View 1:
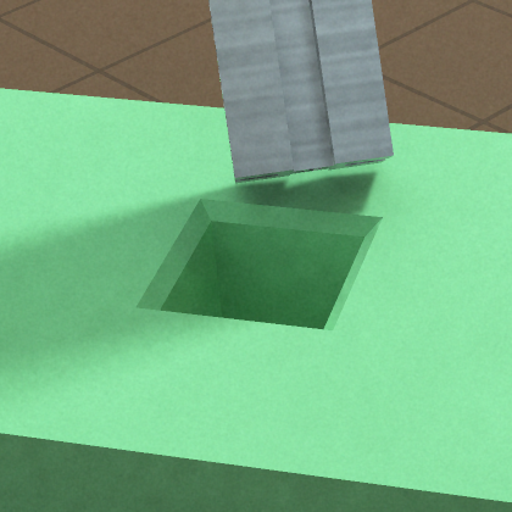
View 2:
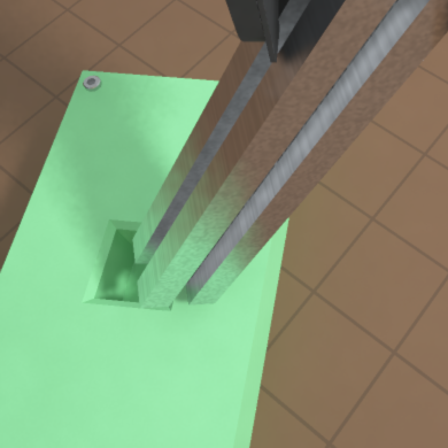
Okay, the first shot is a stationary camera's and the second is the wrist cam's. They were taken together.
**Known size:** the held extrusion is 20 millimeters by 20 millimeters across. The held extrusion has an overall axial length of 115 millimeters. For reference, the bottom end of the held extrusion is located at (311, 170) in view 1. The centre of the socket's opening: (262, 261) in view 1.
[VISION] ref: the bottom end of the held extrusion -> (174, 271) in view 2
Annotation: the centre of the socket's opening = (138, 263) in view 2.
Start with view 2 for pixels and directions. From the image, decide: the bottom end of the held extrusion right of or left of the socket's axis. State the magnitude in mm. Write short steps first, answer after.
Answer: Bottom at (174, 271), socket at (138, 263)
Gap along the axis ≈ 6.1 mm
Pushed straight in, it lands at (180, 278)
Its miss has a component of 44.0 px right
Scale that way ≈ 3.52 px/mm
Offset = 44.0 / 3.52 = 12.5 mm
Final answer: Right, 12.5 mm
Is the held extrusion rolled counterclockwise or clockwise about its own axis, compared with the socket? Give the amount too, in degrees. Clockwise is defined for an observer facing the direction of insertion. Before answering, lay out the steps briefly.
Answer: Across its bottom, its midline runs from (136, 272) to (209, 270)
Matched to the socket, that would run from (137, 260) to (209, 282)
So it's rolled about 21° counterclockwise
Final answer: Counterclockwise, 21°
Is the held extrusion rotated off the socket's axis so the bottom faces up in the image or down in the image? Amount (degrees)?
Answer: Down, 11°
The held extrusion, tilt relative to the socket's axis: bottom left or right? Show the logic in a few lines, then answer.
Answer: Bottom at (174, 271)
50 mm back along its center line: (245, 168)
If it were straight, that would be at (100, 189)
The difference has a component of 125.6 px right
At about 4.8 px/mm, that's 125.6 / 4.8 = 26.2 mm
Its upper end leans asin(26.2 / 50) = 32° that way, so its bottom points left
Final answer: Left
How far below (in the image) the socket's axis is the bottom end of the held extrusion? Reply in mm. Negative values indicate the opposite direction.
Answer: 4.4
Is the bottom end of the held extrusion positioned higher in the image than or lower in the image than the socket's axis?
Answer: Lower
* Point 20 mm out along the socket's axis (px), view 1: (250, 124)
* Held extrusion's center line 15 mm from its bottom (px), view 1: (294, 55)
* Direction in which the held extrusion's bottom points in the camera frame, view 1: [0.14, 0.99, 0.04]
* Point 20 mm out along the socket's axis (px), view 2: (112, 237)
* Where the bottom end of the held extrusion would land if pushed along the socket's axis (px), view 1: (314, 209)
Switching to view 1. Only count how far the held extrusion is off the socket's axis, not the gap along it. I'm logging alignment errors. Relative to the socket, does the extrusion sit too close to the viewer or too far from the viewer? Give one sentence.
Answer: It sits too far from the viewer.
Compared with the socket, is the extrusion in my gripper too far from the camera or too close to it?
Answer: It's too far from the camera.
